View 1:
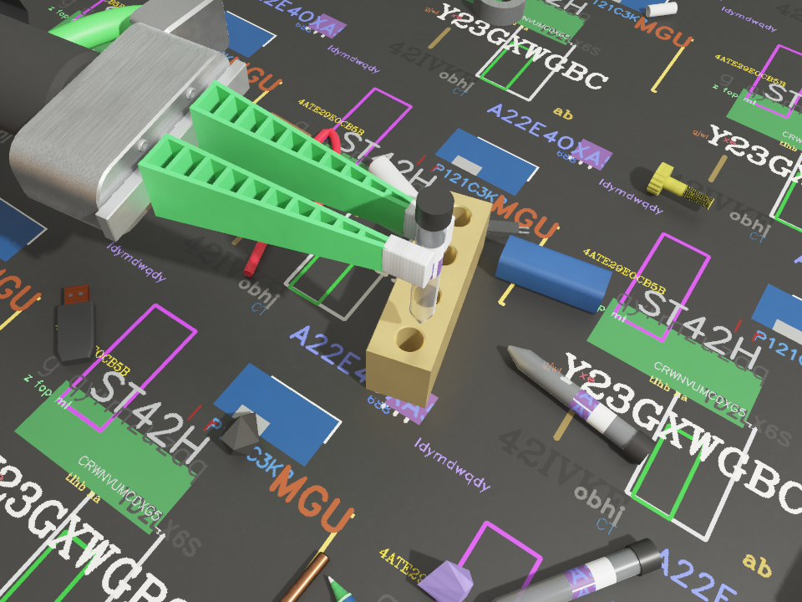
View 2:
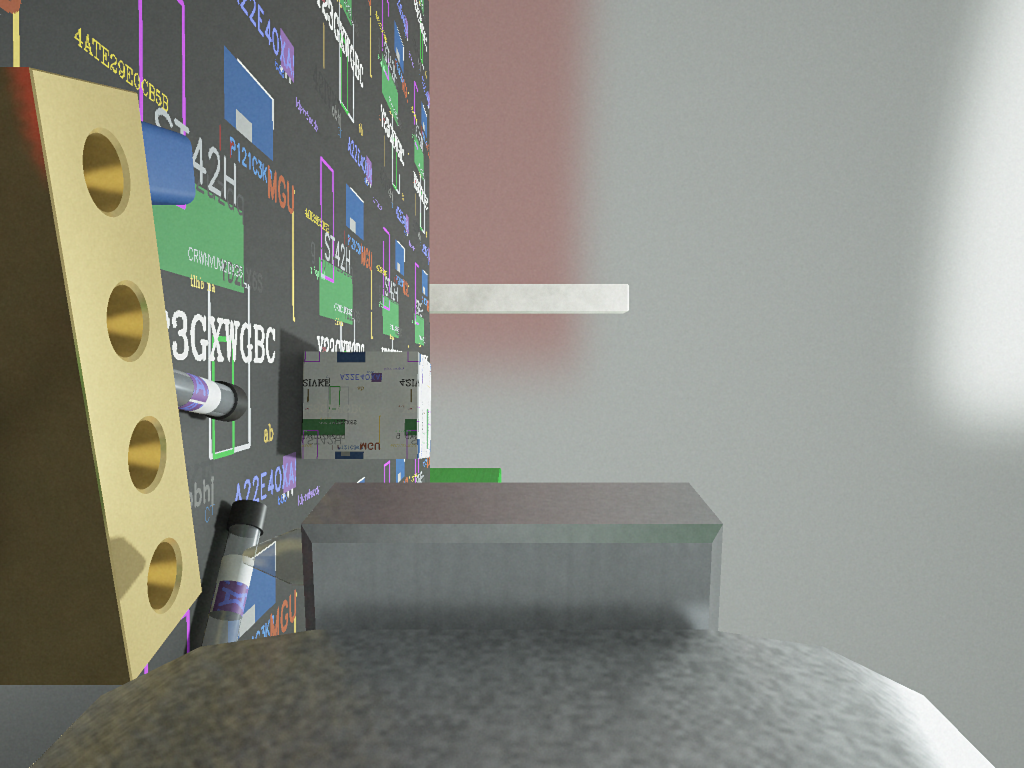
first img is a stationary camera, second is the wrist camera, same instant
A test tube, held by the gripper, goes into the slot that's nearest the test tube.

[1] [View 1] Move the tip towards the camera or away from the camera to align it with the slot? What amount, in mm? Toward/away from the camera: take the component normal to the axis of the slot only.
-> 1.3 mm towards

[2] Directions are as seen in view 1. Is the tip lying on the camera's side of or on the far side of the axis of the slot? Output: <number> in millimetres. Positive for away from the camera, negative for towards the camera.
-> +1.3

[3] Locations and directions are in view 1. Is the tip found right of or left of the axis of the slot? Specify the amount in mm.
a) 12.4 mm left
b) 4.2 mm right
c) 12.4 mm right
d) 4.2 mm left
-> b

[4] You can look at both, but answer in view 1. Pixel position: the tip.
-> [420, 320]

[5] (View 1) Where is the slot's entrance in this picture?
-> [409, 338]

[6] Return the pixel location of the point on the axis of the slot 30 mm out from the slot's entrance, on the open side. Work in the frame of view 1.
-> [413, 304]

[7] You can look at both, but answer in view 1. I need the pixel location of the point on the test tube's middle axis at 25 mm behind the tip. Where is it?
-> [424, 291]

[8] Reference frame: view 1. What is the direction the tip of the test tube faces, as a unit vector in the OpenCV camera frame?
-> [-0.04, 0.54, 0.84]

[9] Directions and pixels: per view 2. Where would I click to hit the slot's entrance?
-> [165, 575]

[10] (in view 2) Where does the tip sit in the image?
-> [244, 556]

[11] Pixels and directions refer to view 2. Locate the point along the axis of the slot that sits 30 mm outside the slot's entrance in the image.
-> [311, 575]

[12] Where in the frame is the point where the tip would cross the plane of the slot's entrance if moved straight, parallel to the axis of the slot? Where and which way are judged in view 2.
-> [172, 556]

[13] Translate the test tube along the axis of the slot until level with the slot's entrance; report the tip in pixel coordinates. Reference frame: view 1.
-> [418, 337]
